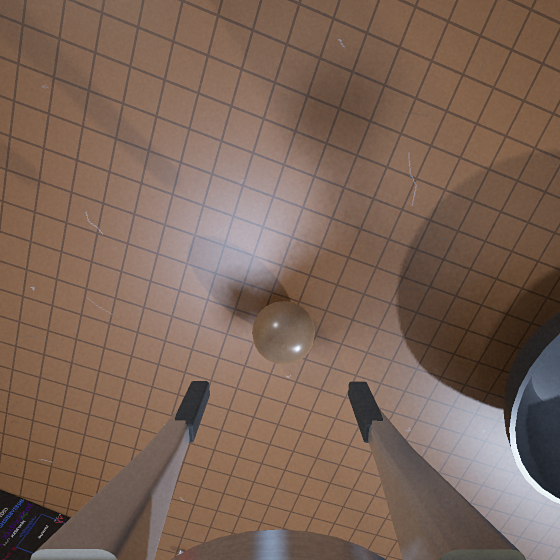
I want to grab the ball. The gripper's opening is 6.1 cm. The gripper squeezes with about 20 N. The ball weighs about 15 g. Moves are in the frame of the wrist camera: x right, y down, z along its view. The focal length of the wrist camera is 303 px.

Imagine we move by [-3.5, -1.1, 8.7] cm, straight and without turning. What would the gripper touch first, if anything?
The ball
